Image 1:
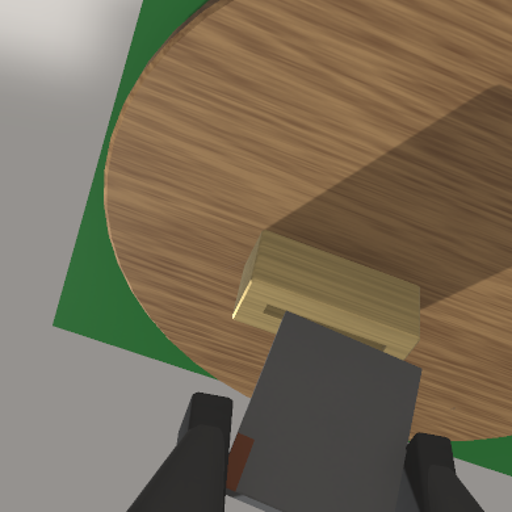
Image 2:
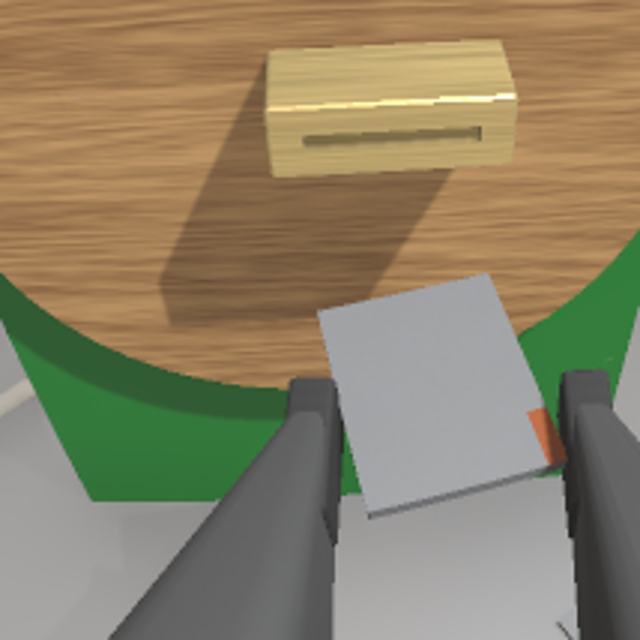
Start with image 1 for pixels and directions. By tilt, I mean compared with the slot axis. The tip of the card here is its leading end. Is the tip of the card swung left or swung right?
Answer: It's swung right.

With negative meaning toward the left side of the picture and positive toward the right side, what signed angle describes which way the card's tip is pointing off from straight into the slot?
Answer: +9°

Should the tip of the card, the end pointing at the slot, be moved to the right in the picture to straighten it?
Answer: No

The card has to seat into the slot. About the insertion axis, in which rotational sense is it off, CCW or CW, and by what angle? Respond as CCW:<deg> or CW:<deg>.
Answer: CCW:4

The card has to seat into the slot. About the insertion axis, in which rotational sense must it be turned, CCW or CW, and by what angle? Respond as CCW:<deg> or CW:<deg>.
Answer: CW:4

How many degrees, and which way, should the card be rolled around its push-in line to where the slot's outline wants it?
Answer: 4° clockwise.

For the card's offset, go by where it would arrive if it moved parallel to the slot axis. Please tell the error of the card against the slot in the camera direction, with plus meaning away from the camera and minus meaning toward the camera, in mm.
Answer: -15 mm

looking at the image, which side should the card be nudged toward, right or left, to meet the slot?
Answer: left

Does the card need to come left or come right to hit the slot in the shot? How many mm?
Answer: Left, 5 mm
